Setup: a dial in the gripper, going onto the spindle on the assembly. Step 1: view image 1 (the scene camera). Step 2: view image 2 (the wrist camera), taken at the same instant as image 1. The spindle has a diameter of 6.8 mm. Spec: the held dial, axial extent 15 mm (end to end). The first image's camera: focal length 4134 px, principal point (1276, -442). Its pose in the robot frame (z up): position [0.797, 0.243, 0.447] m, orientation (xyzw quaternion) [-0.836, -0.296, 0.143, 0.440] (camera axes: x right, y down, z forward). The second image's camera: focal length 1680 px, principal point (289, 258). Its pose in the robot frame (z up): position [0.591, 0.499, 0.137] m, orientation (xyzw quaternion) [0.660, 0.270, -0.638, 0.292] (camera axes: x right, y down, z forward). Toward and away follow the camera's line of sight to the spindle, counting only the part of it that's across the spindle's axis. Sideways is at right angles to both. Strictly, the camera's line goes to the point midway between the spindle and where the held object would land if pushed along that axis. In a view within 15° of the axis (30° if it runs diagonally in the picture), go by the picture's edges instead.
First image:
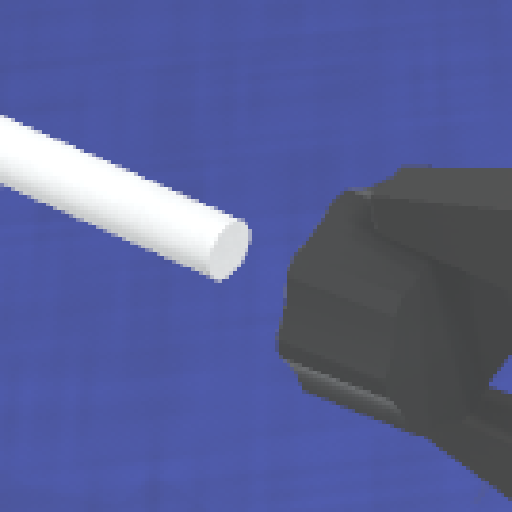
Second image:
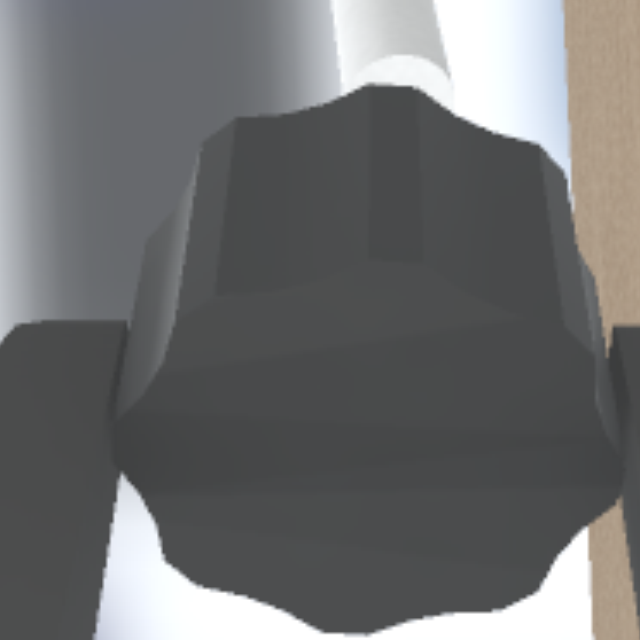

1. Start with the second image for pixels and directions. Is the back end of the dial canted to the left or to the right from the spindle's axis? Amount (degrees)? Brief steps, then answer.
Leading end at (368, 273)
10 mm back along its center line: (367, 399)
If it were straight, that would be at (384, 397)
The difference has a component of 16.4 px to the left
At about 20.75 px/mm, that's 16.4 / 20.75 = 0.8 mm
Its back end leans asin(0.8 / 10) = 5° that way, so its leading end points to the right
Answer: Left, 5°
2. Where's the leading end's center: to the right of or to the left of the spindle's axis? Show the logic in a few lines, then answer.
Leading end at (368, 273), spindle at (399, 103)
Gap along the axis ≈ 16.8 mm
Pushed straight on, it lands at (347, 107)
Its miss has a component of 51.8 px to the left
Scale that way ≈ 16.43 px/mm
Offset = 51.8 / 16.43 = 3.2 mm
Answer: Left
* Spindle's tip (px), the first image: (229, 250)
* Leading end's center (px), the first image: (349, 284)
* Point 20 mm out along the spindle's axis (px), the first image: (377, 315)
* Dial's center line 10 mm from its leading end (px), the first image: (424, 312)
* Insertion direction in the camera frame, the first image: [-0.88, -0.29, 0.38]
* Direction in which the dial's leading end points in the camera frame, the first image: [-0.88, -0.22, 0.42]
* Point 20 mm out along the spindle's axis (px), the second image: (434, 306)
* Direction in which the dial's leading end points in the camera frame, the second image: [0.04, -0.60, 0.80]
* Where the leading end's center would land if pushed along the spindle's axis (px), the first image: (224, 229)
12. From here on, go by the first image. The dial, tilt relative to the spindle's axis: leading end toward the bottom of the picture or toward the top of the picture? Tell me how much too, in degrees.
Down, 2°
